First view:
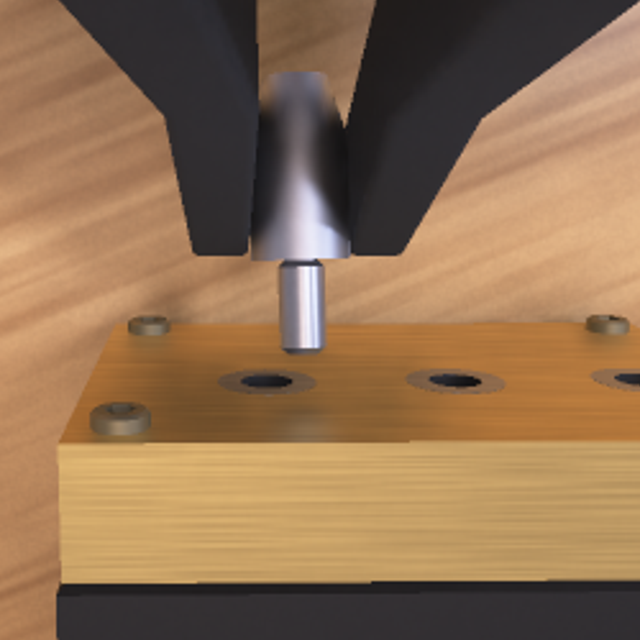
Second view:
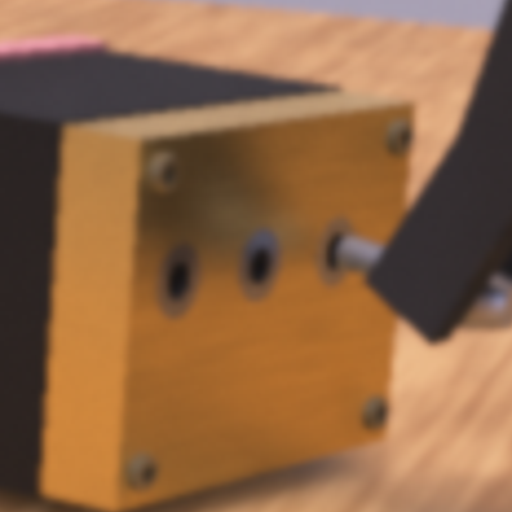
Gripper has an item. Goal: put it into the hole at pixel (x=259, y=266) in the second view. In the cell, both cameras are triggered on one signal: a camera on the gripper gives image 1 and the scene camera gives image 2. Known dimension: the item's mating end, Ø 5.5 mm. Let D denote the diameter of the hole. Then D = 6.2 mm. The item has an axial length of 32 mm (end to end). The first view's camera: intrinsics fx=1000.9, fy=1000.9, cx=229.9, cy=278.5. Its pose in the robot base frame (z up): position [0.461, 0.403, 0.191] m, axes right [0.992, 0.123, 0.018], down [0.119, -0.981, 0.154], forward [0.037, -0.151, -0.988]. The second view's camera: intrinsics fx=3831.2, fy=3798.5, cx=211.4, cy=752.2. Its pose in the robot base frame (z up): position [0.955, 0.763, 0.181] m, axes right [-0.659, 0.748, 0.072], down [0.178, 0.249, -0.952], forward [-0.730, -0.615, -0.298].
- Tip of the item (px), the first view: (303, 353)
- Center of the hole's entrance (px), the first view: (455, 380)
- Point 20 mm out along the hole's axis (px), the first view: (461, 213)
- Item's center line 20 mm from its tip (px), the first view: (298, 182)
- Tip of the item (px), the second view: (342, 250)
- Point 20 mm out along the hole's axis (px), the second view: (366, 286)
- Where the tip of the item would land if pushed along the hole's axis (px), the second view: (322, 246)
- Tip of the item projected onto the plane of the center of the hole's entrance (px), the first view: (303, 384)
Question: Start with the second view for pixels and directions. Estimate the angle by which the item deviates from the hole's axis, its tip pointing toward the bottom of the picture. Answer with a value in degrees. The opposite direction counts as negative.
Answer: -7
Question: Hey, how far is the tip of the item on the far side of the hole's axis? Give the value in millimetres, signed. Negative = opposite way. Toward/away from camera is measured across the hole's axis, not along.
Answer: 18
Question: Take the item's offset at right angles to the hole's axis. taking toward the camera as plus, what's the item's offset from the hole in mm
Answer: -18 mm
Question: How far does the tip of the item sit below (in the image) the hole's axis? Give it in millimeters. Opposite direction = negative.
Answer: -5
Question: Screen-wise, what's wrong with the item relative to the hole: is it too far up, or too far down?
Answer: It's too far up on the screen.
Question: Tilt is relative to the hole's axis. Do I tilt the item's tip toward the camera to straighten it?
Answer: No.
